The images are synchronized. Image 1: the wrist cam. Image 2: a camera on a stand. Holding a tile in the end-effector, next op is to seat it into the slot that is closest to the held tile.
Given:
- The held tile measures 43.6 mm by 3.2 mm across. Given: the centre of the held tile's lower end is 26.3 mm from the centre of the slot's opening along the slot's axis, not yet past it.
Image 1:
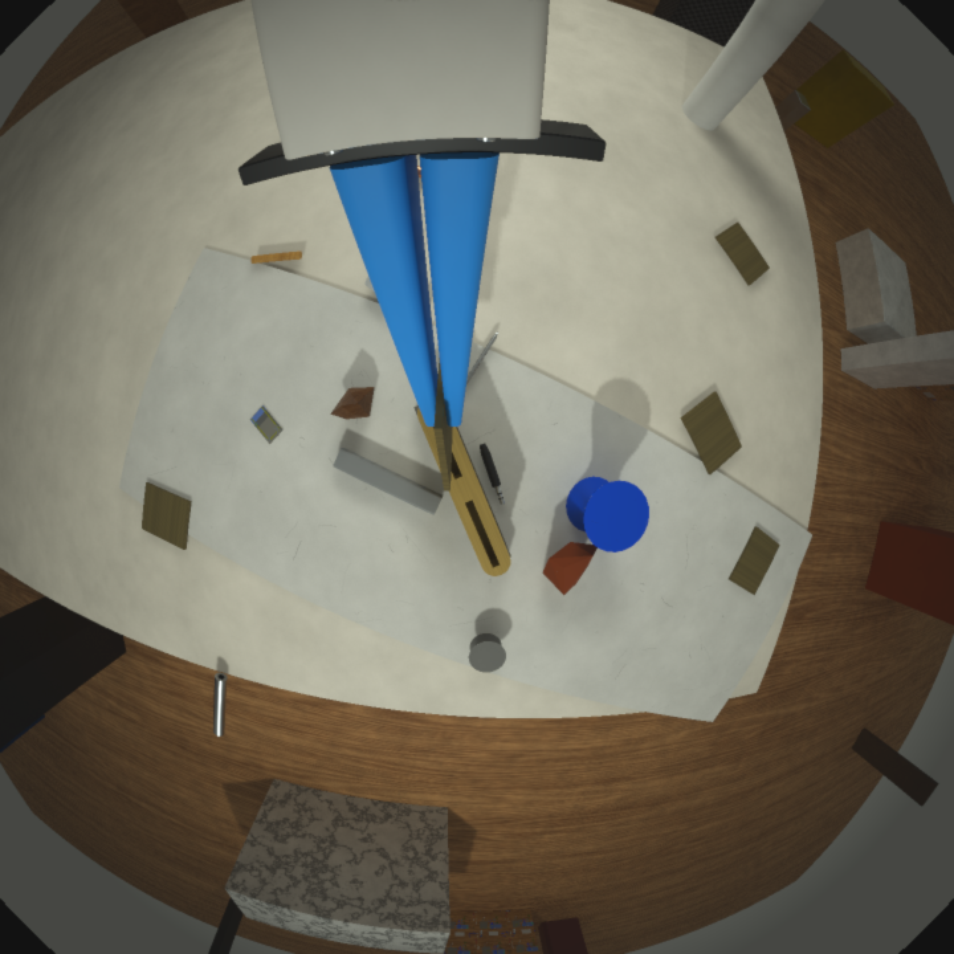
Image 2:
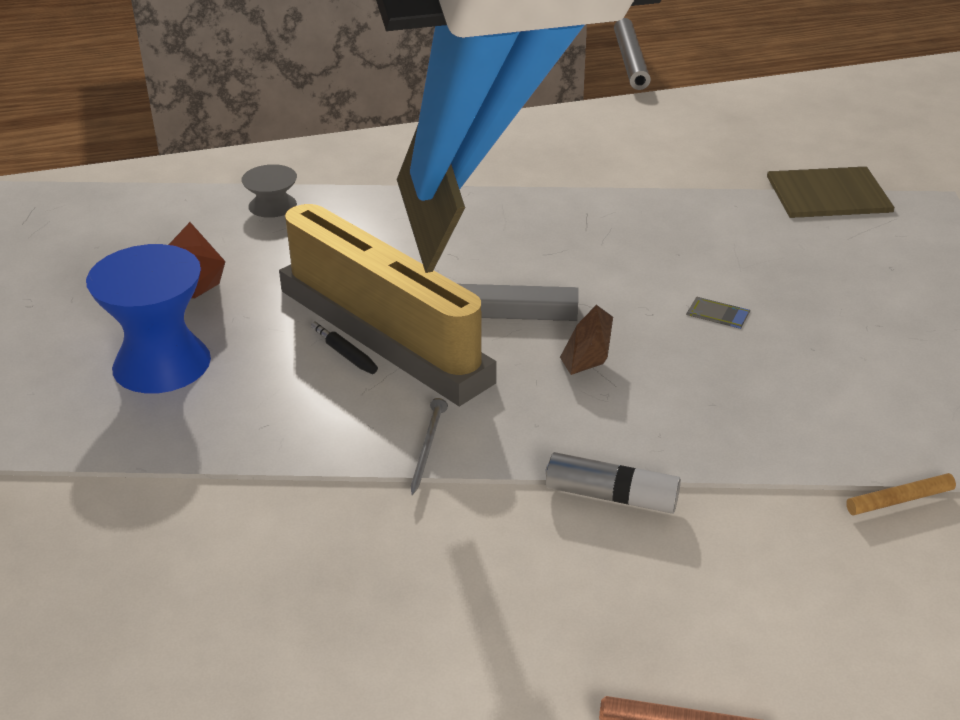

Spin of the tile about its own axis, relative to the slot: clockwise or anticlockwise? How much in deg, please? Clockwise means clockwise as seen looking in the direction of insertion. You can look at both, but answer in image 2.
Clockwise, 23.6°

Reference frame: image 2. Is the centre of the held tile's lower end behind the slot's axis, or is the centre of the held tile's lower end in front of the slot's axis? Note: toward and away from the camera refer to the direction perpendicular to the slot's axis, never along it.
Behind

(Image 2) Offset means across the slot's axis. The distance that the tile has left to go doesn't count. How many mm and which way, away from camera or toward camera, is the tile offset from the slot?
4 mm away from the camera.

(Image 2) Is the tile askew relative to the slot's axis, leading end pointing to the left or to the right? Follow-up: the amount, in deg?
Left, 13.1°

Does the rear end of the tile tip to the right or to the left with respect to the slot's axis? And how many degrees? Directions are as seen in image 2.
Right, 13.1°

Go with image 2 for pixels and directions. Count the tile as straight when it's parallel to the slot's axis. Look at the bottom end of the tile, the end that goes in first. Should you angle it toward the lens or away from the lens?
toward

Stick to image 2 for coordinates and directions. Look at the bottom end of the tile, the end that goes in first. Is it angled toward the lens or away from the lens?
away

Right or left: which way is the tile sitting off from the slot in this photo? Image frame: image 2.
left
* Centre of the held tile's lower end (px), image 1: [448, 454]
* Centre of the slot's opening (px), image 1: [444, 443]
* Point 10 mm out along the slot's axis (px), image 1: [443, 443]
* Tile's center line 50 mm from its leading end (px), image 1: [441, 394]
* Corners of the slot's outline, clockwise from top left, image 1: [425, 409], [433, 406], [462, 476], [454, 479]
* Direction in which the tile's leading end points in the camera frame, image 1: [0.00, 0.46, 0.89]
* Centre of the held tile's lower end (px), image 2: [414, 225]
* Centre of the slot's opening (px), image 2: [427, 283]
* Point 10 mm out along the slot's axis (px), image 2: [427, 263]
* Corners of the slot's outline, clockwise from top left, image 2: [387, 265], [396, 260], [469, 303], [461, 308]
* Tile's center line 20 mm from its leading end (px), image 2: [424, 202]
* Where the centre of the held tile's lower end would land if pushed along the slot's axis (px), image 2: [416, 278]
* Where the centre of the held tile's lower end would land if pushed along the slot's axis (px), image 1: [449, 452]
